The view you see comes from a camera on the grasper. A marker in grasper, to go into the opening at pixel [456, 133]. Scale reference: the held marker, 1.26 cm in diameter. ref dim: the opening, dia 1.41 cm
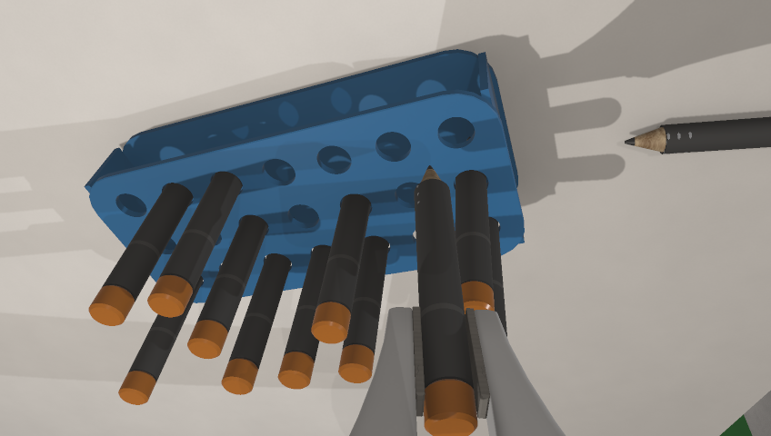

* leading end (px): [429, 166]
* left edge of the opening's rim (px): [437, 132]
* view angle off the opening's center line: 33 deg
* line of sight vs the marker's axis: 37 deg
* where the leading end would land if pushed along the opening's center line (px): [431, 145]
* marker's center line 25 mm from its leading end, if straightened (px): [427, 211]

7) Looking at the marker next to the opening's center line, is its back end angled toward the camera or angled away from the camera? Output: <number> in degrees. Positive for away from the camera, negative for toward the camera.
1

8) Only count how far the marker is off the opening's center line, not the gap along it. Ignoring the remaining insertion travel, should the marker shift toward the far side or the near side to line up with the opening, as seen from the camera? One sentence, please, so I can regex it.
It should shift toward the near side.

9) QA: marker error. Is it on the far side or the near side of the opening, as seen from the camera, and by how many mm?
Far side, 5.7 mm

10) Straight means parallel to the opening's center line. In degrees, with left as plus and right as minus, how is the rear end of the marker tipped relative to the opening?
-5°
